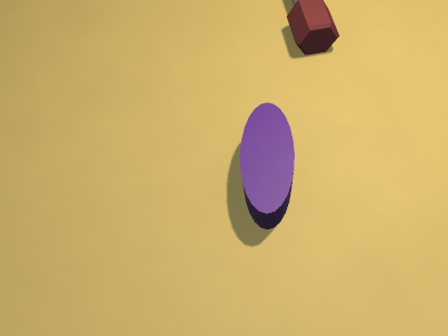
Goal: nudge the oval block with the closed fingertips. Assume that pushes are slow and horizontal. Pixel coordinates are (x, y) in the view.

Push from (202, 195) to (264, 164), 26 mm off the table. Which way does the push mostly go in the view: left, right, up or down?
right

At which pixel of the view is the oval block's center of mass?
(267, 165)

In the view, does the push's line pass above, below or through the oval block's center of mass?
Through it

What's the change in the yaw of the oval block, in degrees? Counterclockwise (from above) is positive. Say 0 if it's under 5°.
0
